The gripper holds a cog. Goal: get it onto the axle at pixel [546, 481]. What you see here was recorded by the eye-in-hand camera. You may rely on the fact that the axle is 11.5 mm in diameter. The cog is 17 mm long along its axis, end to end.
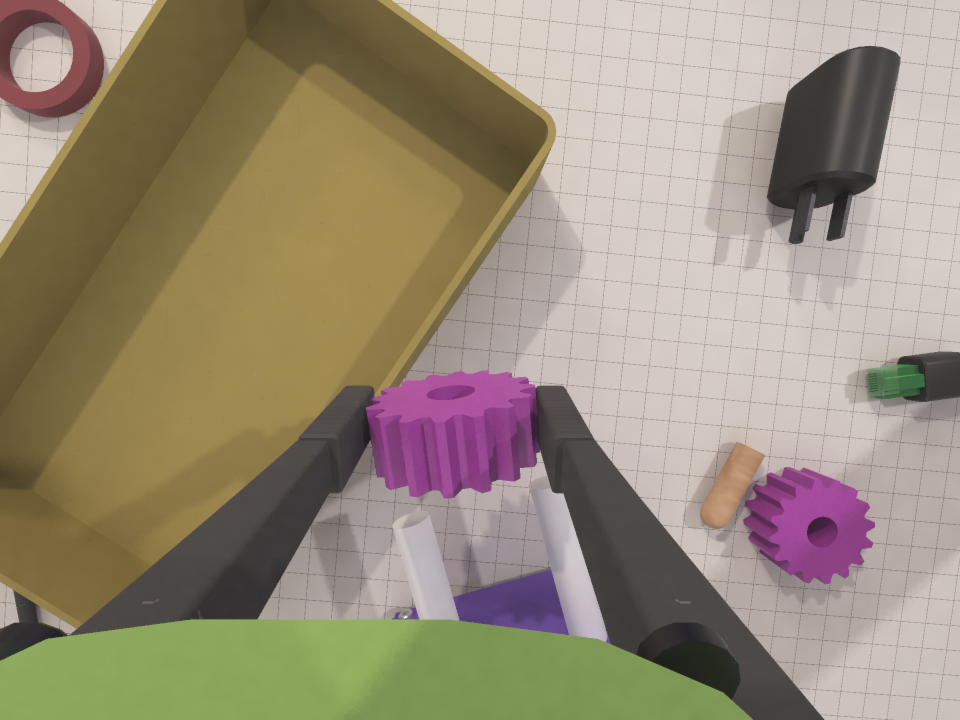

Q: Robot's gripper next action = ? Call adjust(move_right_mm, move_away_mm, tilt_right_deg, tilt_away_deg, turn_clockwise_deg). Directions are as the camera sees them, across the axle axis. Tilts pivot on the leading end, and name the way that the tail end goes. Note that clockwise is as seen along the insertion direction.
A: adjust(21.7, 23.3, -9, 10, 0)
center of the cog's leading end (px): [458, 456]
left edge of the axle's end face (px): [528, 486]
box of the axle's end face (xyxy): [528, 474, 565, 489]
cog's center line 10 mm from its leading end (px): [453, 418]
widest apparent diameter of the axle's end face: 38 px
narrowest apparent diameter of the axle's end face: 13 px
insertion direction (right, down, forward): [0.26, 0.96, 0.05]
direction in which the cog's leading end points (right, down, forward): [0.10, 0.97, 0.22]
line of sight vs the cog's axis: 66 degrees
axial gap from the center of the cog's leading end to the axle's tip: 21 mm
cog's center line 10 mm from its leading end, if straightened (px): [447, 418]
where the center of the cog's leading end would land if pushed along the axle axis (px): [479, 533]
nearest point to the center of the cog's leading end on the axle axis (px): [529, 417]
